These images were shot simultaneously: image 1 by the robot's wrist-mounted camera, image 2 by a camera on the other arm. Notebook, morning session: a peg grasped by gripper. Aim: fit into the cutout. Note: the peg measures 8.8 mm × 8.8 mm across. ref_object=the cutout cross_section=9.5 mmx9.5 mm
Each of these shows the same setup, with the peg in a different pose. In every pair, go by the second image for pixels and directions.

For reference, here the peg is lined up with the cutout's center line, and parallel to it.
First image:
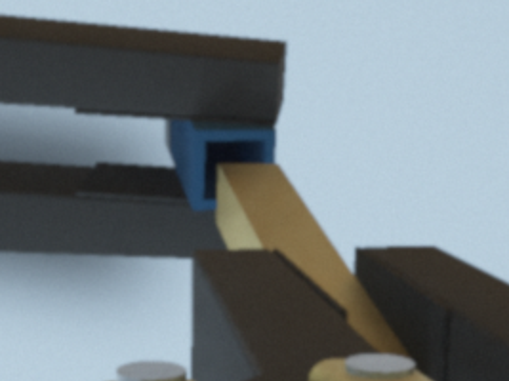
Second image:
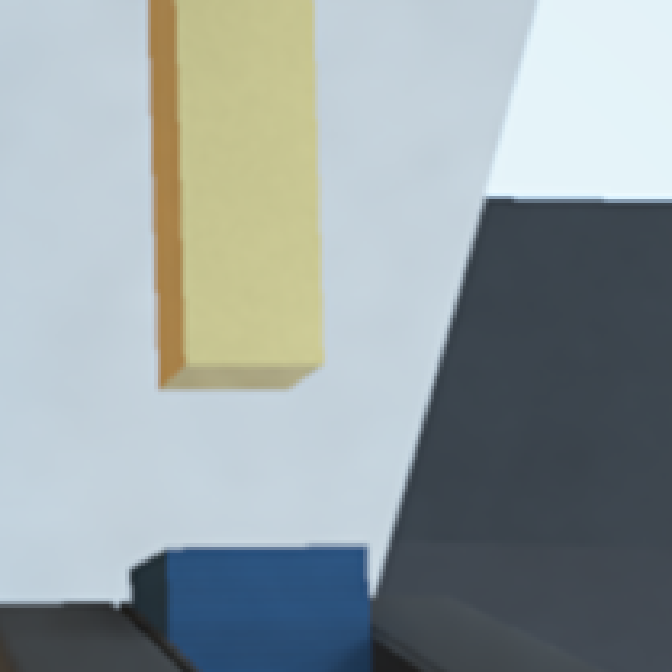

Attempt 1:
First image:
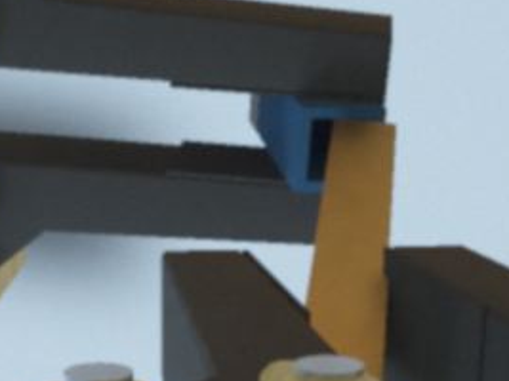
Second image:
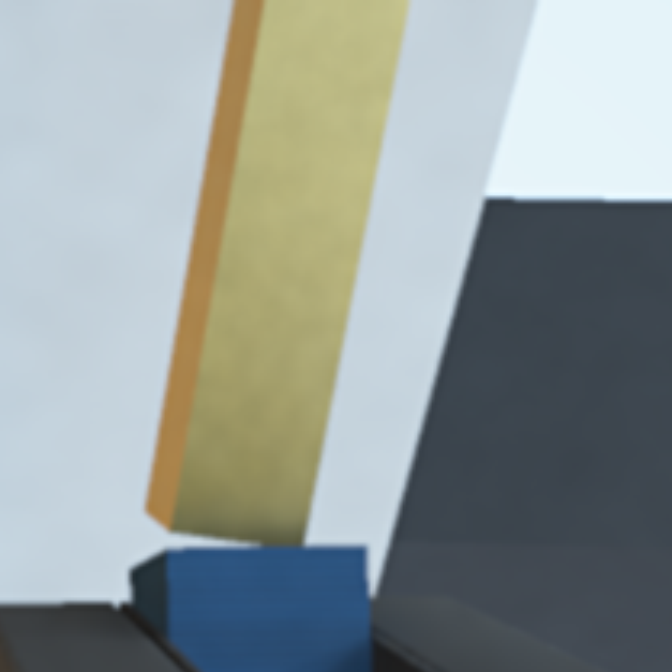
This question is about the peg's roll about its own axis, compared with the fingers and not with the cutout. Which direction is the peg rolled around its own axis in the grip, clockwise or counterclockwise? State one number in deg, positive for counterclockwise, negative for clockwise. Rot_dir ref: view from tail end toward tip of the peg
1.2
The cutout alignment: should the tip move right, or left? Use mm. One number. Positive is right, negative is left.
1.4
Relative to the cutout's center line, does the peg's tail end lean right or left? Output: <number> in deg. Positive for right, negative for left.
12.1
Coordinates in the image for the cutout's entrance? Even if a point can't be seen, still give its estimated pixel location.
x=243, y=557
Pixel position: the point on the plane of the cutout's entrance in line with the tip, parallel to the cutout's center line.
x=222, y=561
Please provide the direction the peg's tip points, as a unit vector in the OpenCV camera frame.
[-0.16, 0.96, 0.25]

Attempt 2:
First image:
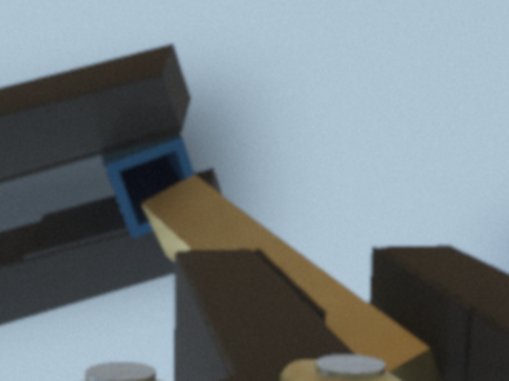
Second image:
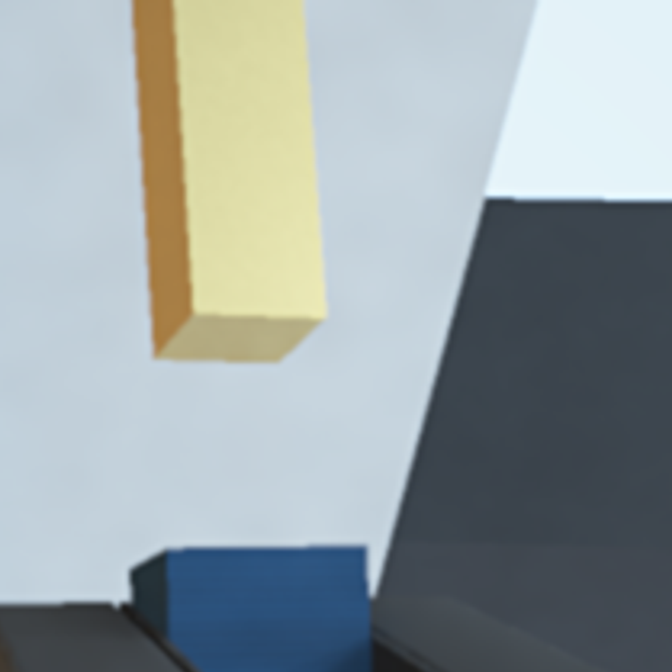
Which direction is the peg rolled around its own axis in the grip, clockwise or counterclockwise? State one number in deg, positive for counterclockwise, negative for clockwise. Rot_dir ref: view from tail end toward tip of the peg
25.8
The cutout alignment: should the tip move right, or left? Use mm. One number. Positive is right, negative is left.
0.0
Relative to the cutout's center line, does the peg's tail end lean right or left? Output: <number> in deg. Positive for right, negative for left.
-2.2
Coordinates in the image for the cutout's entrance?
x=243, y=557
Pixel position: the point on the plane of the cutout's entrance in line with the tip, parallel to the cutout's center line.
x=243, y=559
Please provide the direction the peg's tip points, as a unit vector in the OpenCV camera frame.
[0.05, 0.99, -0.14]

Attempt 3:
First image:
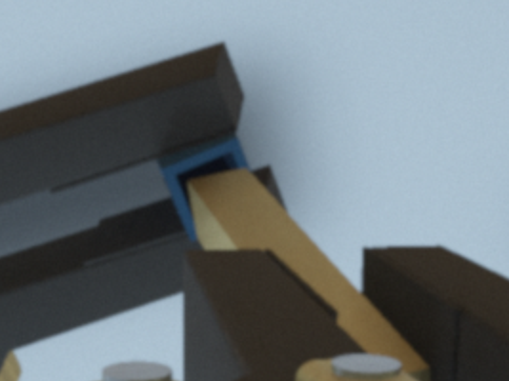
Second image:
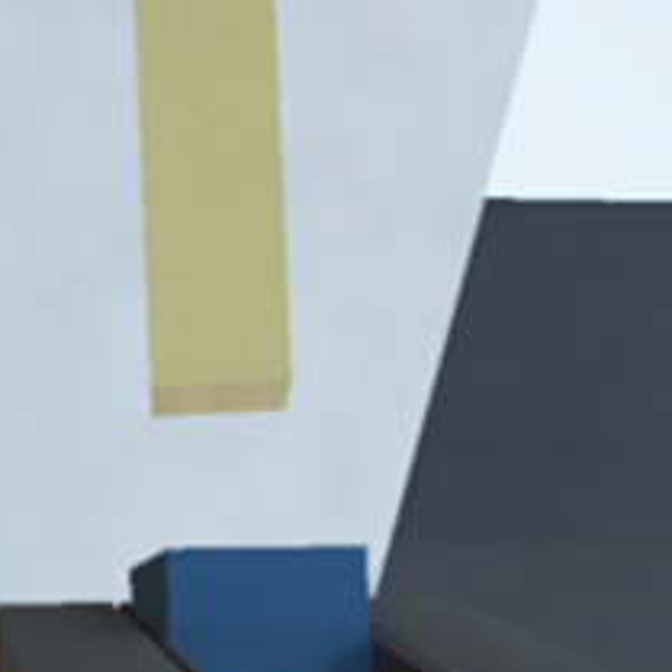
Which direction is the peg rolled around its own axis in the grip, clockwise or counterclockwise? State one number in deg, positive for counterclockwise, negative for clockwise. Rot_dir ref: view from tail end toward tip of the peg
11.0
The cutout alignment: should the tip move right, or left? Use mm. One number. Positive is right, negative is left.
1.3
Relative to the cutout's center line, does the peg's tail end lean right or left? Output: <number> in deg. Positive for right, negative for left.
-0.9
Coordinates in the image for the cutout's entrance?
x=243, y=557
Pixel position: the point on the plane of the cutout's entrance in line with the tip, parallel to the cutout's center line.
x=223, y=557
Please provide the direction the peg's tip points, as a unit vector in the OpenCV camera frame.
[0.04, 1.00, -0.06]

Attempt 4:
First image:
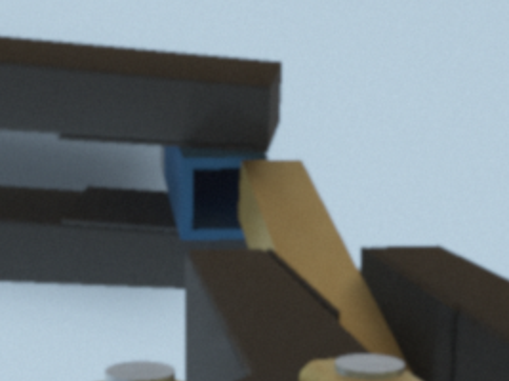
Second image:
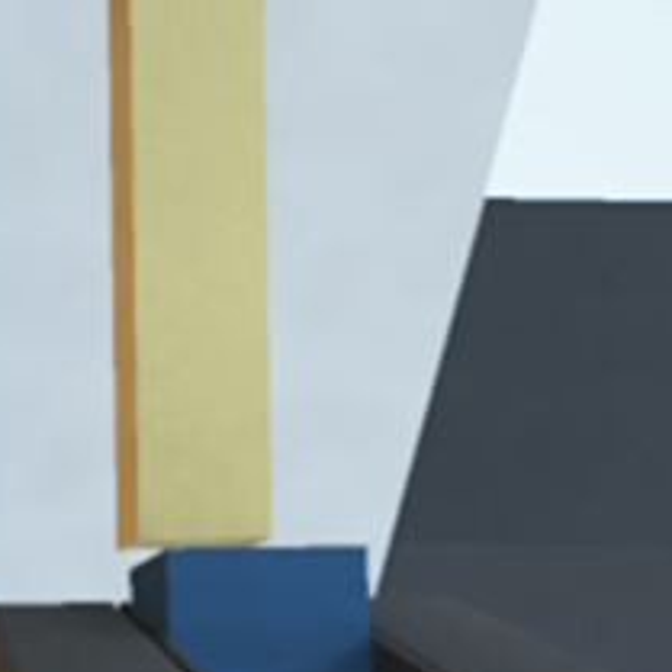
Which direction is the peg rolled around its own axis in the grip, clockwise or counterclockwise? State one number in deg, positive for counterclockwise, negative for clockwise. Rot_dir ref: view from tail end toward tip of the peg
0.0
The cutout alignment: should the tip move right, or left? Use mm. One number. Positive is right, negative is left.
3.3
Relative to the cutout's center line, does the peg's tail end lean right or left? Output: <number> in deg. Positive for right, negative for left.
0.7
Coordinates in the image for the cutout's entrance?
x=243, y=557
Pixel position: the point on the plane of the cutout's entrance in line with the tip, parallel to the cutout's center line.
x=192, y=568
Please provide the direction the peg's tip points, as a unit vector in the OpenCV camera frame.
[0.02, 1.00, 0.02]
